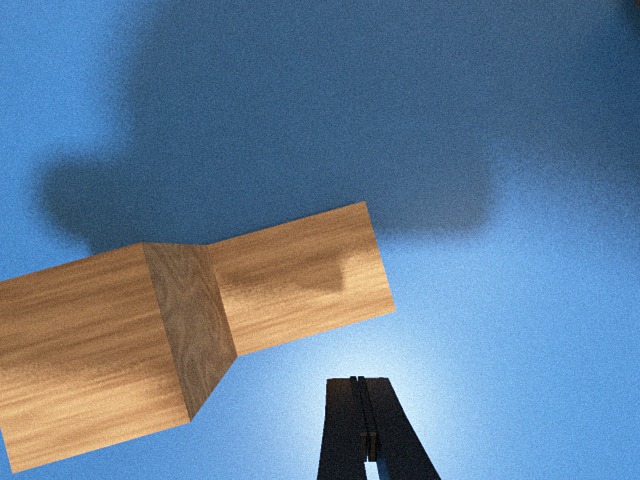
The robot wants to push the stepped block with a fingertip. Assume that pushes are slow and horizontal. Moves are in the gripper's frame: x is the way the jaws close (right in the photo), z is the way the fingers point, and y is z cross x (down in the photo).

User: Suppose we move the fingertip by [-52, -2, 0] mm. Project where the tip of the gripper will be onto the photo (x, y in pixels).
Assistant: [149, 384]

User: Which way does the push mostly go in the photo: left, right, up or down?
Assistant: left

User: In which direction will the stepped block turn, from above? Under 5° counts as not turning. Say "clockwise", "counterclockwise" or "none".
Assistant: clockwise
